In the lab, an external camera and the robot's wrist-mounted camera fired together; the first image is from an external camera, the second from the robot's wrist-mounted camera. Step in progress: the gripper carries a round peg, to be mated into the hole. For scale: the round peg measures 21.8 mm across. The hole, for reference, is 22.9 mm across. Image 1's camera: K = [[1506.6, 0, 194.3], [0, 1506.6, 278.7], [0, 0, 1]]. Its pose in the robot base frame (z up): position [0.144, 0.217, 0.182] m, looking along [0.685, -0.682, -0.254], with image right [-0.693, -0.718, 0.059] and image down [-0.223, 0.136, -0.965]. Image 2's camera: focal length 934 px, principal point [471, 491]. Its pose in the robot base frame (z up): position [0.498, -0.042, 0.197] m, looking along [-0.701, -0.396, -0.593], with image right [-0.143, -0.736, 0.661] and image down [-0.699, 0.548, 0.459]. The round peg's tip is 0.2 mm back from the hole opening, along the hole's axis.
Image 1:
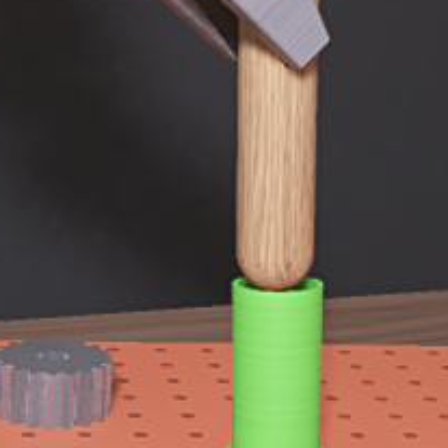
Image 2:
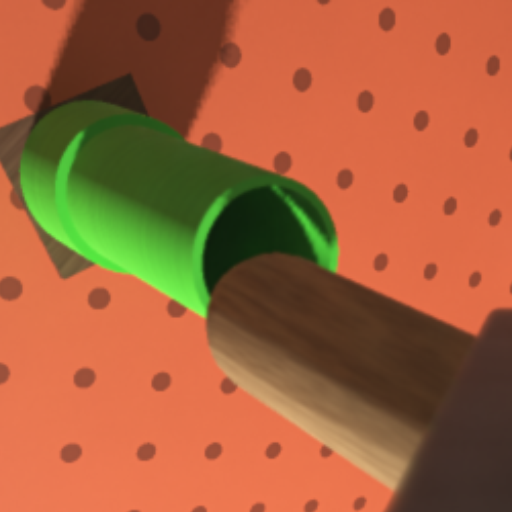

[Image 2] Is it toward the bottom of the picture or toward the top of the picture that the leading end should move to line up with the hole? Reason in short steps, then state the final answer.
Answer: Leading end at [245, 308], hole at [269, 260]
Gap along the axis ≈ 0.2 mm
Pushed straight in, it lands at [244, 307]
Its miss has a component of 53.3 px toward the bottom of the picture
Scale that way ≈ 6.35 px/mm
Offset = 53.3 / 6.35 = 8.4 mm
=> Up
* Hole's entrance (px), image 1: [277, 283]
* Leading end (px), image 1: [274, 288]
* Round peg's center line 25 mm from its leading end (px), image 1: [275, 201]
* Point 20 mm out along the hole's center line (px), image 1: [278, 215]
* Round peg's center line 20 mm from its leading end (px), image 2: [313, 345]
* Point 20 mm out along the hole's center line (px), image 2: [339, 294]
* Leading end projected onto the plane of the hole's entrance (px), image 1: [274, 289]
